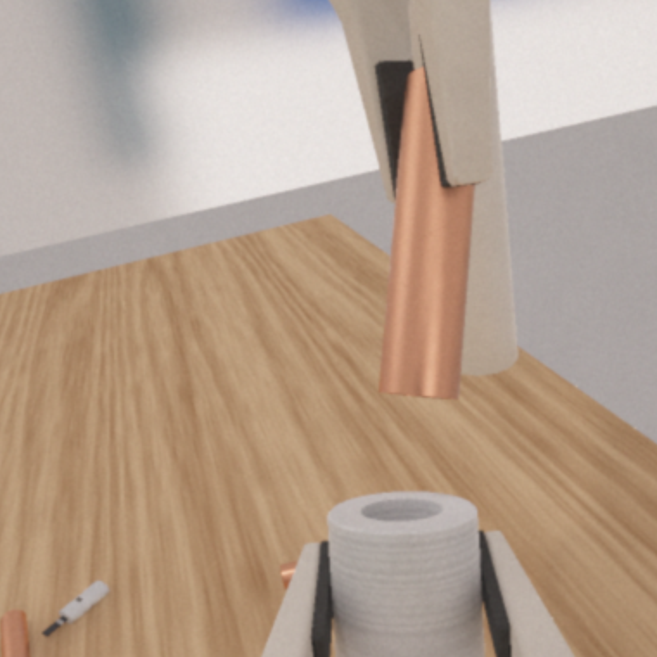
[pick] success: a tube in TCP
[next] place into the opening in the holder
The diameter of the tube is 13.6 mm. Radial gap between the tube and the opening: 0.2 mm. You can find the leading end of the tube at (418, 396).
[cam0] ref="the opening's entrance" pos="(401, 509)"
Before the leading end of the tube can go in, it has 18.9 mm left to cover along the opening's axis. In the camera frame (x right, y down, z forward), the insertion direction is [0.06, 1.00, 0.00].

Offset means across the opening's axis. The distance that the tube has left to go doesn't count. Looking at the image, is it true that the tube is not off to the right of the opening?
No
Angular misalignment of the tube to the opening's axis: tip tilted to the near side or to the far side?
Near side
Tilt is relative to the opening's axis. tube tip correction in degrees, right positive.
8
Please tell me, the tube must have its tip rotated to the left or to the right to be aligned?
To the right.
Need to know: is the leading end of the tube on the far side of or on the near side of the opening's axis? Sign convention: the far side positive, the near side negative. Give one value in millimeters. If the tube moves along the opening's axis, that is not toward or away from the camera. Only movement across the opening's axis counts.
0.4
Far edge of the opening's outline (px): (401, 498)
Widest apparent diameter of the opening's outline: 83 px
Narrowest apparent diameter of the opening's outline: 22 px
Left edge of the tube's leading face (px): (378, 392)
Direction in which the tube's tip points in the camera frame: [-0.09, 0.99, -0.12]
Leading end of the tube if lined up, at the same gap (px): (395, 397)
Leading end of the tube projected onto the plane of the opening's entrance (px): (424, 508)
